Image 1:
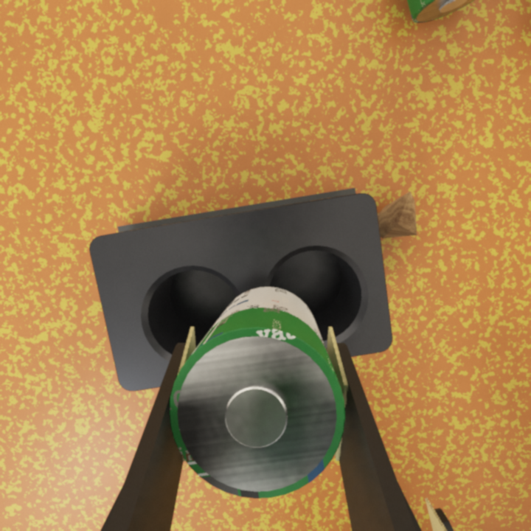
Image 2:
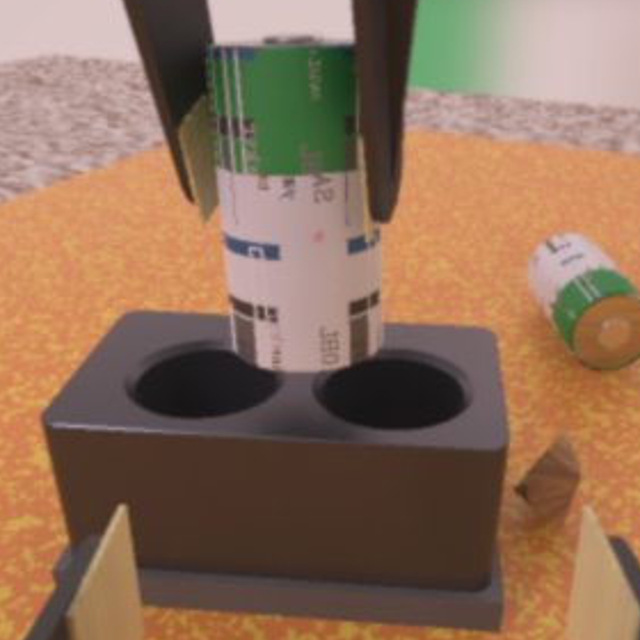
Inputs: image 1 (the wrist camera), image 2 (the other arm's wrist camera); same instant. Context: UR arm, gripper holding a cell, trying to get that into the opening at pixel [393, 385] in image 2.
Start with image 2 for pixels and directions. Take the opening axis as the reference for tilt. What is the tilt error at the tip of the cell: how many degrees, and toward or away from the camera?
5° toward the camera
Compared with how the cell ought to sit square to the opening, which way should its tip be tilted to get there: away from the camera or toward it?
Away from the camera
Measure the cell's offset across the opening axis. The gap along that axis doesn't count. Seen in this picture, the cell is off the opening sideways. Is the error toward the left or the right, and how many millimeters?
Toward the left, 19 mm
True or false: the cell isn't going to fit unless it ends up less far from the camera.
False
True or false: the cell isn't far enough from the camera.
True
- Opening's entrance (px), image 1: (315, 298)
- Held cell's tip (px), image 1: (267, 335)
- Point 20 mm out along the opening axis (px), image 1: (323, 312)
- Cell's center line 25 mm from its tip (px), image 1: (264, 358)
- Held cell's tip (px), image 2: (308, 341)
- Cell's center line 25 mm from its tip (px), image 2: (302, 230)
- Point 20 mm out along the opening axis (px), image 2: (395, 308)
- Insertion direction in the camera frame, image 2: [-0.01, 0.86, 0.51]
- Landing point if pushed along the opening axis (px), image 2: (309, 396)
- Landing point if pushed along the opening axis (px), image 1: (267, 324)
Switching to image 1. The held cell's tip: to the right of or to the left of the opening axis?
Left
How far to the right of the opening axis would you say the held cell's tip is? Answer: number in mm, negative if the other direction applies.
-18
